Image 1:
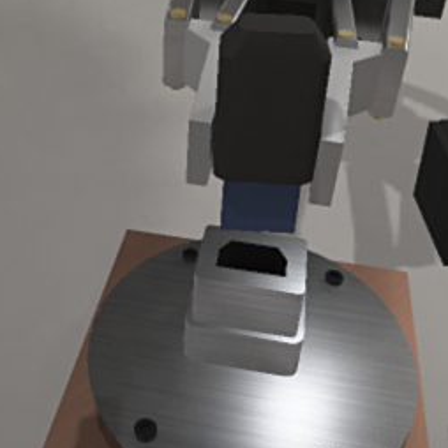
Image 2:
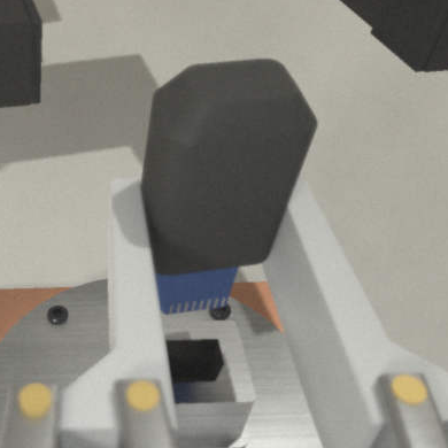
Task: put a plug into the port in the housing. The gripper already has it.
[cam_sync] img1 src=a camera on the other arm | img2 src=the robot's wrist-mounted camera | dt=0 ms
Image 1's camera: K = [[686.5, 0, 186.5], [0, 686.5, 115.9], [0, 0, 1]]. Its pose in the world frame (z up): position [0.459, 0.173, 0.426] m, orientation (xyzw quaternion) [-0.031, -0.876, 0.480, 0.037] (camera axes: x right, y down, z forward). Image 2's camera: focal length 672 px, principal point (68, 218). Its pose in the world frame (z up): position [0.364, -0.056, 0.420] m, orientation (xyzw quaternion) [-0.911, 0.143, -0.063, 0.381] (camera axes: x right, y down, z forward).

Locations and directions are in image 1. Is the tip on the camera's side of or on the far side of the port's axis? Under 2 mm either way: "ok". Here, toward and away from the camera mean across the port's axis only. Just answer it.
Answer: Camera's side
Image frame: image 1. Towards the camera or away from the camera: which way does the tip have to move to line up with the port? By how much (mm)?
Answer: Away, 6 mm
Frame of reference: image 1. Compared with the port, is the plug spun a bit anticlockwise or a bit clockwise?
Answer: anticlockwise
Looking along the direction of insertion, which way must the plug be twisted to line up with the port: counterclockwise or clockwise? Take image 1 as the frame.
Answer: clockwise
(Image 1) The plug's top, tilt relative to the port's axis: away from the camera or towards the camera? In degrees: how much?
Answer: Away, 3°
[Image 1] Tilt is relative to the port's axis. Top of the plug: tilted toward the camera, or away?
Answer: Away
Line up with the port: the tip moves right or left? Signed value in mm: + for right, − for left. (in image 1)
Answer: 0
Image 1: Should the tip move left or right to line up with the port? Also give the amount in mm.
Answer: 0 mm
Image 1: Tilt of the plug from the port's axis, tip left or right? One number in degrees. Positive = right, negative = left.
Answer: 1
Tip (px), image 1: (256, 219)
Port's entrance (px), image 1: (252, 257)
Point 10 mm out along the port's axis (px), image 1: (255, 232)
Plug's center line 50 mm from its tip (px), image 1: (273, 55)
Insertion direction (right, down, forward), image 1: [-0.04, 0.84, 0.54]
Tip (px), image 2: (188, 291)
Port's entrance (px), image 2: (181, 360)
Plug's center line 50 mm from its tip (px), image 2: (231, 120)
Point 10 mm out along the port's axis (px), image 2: (186, 336)
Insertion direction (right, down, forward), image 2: [-0.01, 0.71, 0.70]
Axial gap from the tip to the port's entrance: 20 mm
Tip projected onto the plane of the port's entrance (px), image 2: (177, 341)
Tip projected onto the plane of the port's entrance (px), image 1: (250, 270)
